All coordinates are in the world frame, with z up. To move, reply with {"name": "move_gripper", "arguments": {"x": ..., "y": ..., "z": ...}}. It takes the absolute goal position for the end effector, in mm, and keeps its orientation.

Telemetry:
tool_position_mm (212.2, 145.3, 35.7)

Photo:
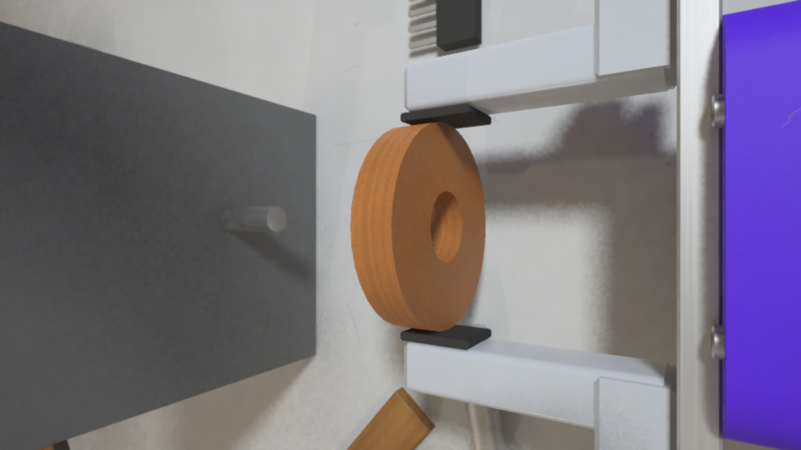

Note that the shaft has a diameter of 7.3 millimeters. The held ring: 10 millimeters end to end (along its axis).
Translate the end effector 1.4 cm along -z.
{"name": "move_gripper", "arguments": {"x": 212.2, "y": 145.3, "z": 21.7}}
